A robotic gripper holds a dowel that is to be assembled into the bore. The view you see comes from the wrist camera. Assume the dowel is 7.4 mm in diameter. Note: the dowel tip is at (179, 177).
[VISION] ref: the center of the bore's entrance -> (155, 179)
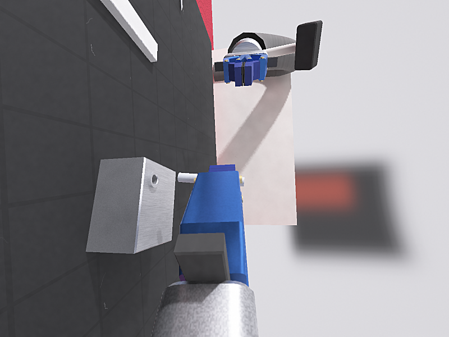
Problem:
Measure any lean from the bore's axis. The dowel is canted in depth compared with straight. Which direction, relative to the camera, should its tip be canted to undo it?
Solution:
Away from the camera
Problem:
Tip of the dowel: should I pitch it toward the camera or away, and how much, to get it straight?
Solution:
Away, 4°
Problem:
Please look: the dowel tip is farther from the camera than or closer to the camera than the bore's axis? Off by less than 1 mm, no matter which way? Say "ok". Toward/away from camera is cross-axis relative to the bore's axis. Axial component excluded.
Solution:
closer
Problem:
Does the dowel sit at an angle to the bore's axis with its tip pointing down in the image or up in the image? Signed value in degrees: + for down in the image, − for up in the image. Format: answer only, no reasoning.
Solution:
-6
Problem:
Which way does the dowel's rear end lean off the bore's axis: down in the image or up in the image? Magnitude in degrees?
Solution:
down, 6 degrees
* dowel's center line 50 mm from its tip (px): (240, 181)
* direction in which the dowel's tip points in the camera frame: [-0.99, -0.06, 0.11]
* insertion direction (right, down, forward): [-0.98, 0.04, 0.17]
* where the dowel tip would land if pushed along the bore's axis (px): (153, 178)
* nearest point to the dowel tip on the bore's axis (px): (180, 178)
